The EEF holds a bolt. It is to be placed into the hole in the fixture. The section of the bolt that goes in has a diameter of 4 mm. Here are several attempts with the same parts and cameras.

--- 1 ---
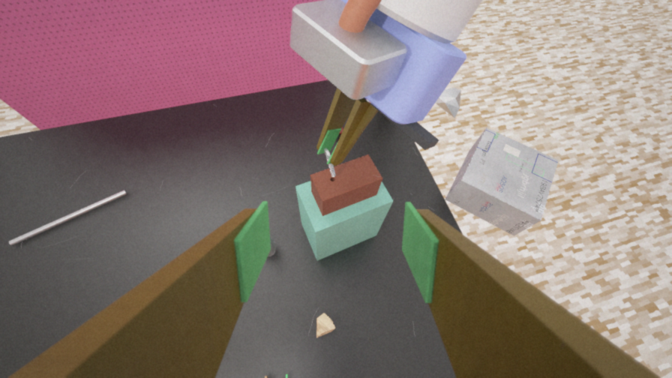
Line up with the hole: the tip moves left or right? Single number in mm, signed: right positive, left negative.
-0.8
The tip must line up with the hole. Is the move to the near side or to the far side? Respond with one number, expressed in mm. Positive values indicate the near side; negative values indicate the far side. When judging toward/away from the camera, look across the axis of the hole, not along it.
0.8
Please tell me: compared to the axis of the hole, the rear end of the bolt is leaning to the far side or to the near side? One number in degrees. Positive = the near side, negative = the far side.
-1
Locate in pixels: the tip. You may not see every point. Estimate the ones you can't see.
[333, 175]

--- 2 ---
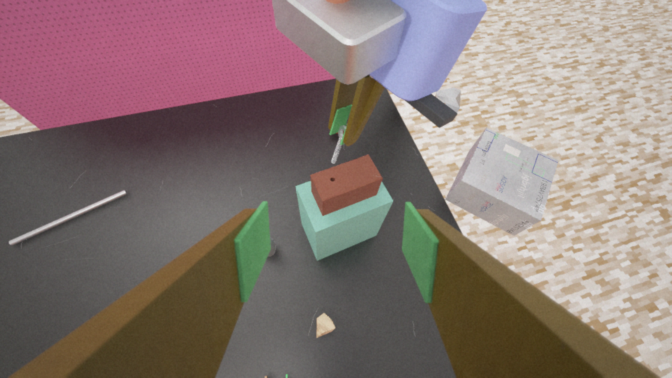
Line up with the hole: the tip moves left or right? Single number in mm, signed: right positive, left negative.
0.3
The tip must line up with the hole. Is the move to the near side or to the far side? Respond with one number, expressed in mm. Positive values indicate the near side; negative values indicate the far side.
1.5
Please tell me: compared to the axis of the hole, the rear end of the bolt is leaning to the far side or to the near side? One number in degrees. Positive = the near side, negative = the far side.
-13
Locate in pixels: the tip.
[333, 162]

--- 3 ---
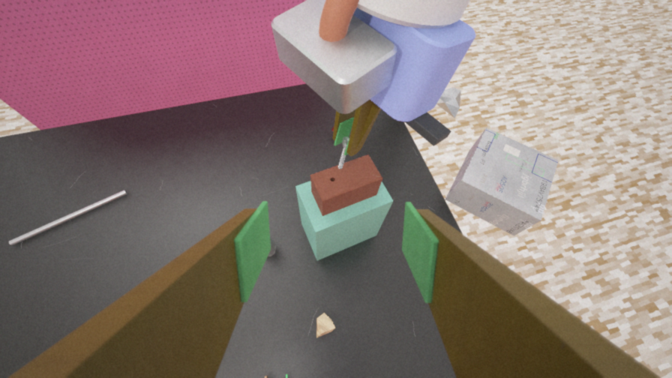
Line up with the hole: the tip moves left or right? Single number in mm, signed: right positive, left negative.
-6.3
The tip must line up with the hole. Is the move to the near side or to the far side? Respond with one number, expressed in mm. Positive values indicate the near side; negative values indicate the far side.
6.2
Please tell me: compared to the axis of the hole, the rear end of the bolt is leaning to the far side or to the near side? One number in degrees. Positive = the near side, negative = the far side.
-6
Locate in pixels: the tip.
[340, 167]

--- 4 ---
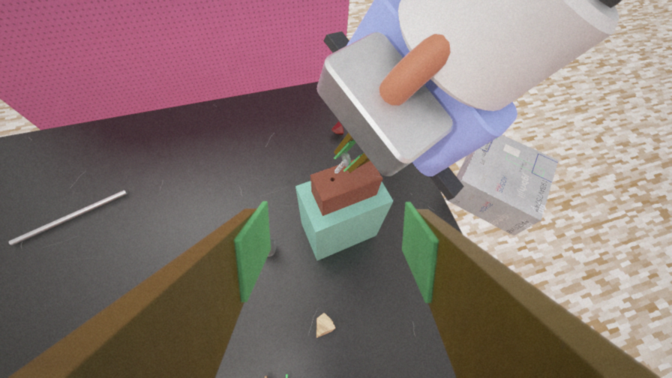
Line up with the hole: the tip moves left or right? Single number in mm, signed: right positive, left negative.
-3.1
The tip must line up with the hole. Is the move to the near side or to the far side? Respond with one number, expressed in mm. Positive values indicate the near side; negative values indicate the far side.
0.5
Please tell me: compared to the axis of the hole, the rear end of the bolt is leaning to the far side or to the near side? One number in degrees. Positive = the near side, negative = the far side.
13
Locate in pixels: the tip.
[336, 171]

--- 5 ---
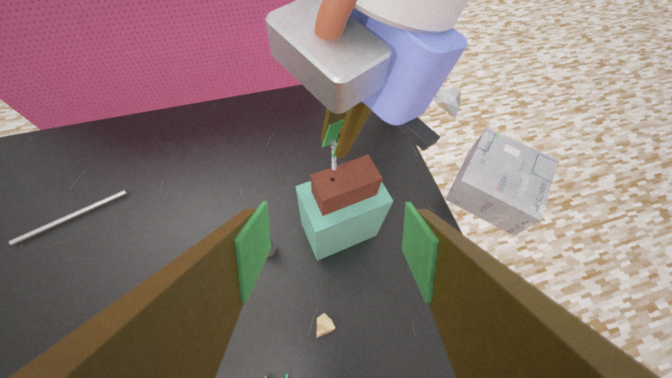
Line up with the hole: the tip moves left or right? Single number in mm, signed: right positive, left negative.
-0.8
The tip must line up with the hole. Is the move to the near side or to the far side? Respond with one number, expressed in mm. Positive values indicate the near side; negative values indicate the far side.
4.2
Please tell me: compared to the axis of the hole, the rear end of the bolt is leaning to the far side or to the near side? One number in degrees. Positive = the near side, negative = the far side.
-3
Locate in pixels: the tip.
[334, 168]

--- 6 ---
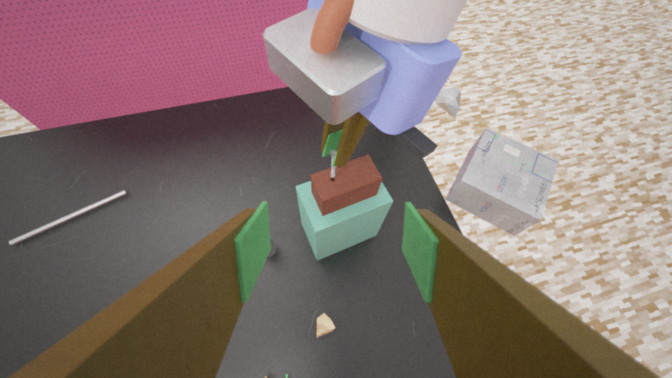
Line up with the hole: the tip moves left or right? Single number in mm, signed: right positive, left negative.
0.0
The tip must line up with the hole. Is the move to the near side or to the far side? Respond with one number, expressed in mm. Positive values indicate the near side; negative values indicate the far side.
0.0
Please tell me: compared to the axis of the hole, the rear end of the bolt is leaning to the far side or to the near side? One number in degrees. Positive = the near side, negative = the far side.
0
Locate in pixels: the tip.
[332, 175]

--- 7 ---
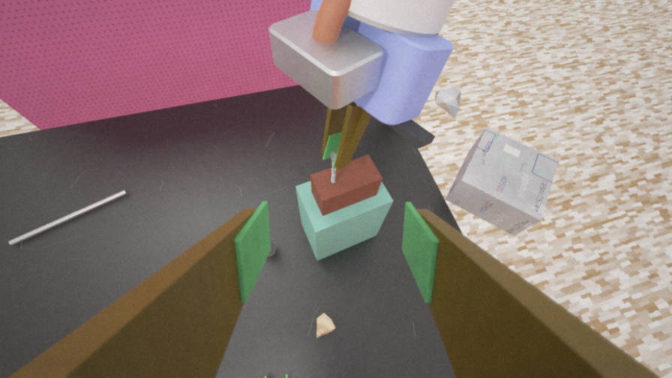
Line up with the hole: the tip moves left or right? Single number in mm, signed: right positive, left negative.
-0.7
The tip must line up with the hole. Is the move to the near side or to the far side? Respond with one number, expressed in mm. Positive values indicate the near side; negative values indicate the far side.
-2.9
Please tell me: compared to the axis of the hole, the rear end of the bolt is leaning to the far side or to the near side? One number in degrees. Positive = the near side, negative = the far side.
-7
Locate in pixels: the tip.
[333, 181]

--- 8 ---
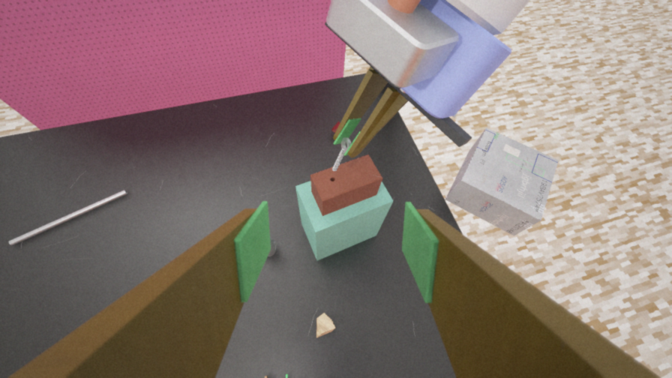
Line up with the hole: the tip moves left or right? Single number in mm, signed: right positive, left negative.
-1.1
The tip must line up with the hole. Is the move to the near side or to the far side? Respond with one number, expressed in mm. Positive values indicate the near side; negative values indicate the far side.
-2.9
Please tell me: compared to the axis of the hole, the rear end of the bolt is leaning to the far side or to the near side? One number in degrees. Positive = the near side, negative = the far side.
-7
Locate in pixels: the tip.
[334, 169]
